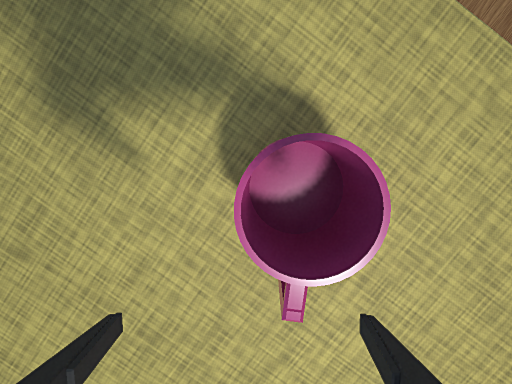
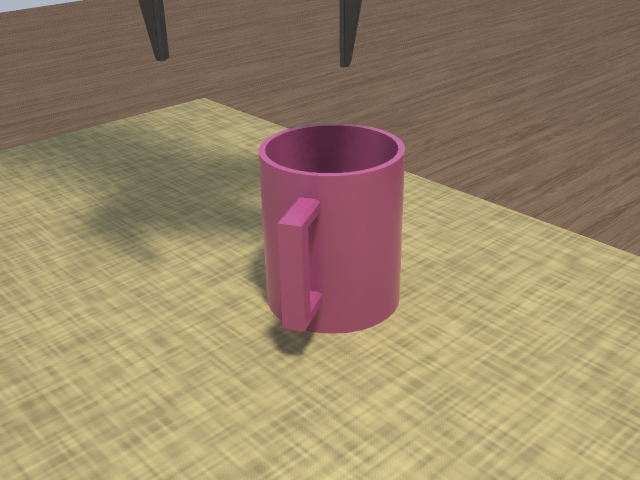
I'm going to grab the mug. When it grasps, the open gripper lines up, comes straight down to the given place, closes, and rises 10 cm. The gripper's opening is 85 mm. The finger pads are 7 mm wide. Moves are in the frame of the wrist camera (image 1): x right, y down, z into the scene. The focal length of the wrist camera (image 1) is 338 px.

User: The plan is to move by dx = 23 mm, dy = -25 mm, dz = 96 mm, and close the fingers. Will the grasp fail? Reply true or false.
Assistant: true

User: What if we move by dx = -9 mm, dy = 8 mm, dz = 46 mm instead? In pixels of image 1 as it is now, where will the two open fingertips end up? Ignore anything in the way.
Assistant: [141, 301] and [312, 301]

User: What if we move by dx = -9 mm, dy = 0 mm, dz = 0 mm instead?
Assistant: [98, 321] and [334, 322]

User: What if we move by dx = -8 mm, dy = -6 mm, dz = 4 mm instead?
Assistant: [106, 302] and [335, 303]

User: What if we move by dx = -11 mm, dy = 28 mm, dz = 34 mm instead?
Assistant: [127, 354] and [311, 355]

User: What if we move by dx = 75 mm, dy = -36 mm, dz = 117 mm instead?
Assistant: [293, 207] and [415, 207]

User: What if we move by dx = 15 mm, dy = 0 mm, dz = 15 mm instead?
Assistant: [173, 307] and [384, 308]

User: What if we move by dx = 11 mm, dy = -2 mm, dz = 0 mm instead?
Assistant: [152, 316] and [389, 317]

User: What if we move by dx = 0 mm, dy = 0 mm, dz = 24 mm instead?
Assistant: [144, 300] and [341, 300]
